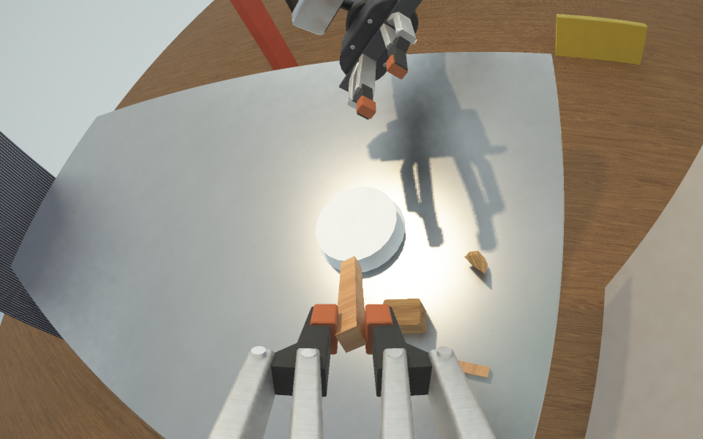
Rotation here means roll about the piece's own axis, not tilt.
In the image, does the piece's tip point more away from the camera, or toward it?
Away
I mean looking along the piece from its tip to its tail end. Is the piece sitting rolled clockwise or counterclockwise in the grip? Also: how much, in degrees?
Clockwise, 27 degrees
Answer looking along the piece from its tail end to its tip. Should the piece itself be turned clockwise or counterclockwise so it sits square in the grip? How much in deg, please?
Clockwise, 27 degrees
